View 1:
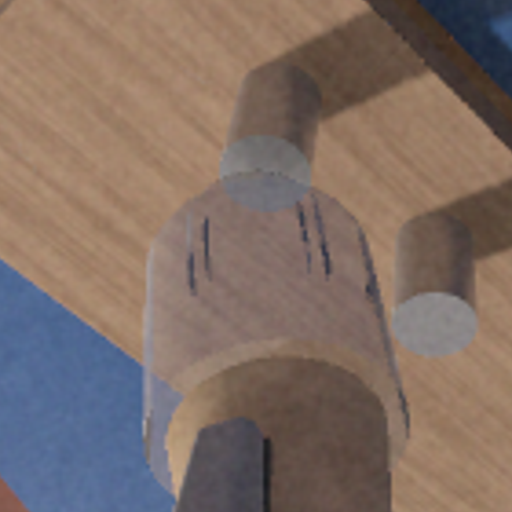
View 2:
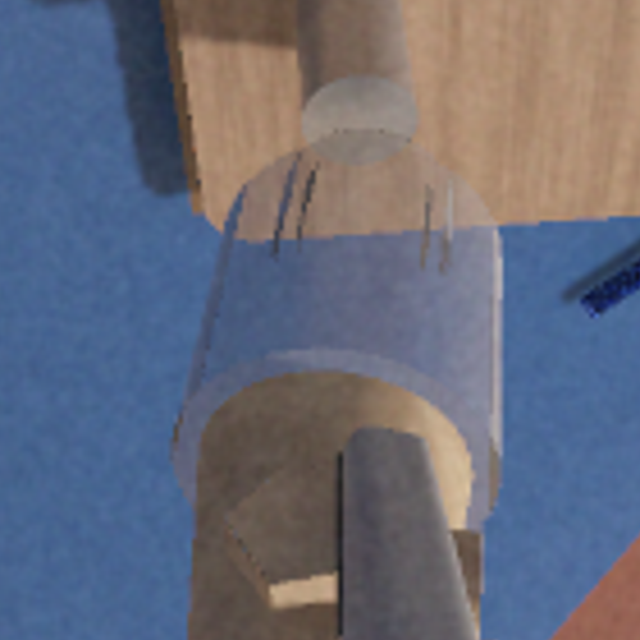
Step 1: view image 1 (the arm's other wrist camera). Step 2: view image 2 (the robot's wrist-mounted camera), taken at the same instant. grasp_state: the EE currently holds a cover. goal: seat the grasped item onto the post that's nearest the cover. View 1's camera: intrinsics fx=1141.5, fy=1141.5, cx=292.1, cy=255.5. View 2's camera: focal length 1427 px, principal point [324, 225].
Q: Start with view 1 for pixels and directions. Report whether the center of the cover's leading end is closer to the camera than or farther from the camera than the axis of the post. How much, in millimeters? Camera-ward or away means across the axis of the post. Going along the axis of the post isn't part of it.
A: 0.0 mm

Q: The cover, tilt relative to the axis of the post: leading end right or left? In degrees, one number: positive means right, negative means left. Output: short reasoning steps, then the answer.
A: Leading end at [254, 226]
30 mm back along its center line: [272, 387]
If it were straight, that would be at [222, 391]
The difference has a component of 48.4 px right
At about 9.13 px/mm, that's 48.4 / 9.13 = 5.3 mm
Its rear end leans asin(5.3 / 30) = 10° that way, so its leading end points left
Answer: -10

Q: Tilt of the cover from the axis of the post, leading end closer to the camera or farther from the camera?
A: farther
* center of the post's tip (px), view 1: [264, 174]
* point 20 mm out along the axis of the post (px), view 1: [247, 265]
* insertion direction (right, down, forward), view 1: [0.09, -0.62, 0.78]
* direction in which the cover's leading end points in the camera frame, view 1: [-0.09, -0.60, 0.79]
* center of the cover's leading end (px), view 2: [368, 196]
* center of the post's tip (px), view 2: [359, 121]
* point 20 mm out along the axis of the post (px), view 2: [373, 251]
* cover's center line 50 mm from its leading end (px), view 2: [319, 590]
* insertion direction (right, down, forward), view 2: [-0.05, -0.70, 0.71]
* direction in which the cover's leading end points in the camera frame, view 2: [0.10, -0.62, 0.78]
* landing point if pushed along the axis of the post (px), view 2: [360, 121]
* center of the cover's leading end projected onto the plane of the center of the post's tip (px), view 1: [264, 174]
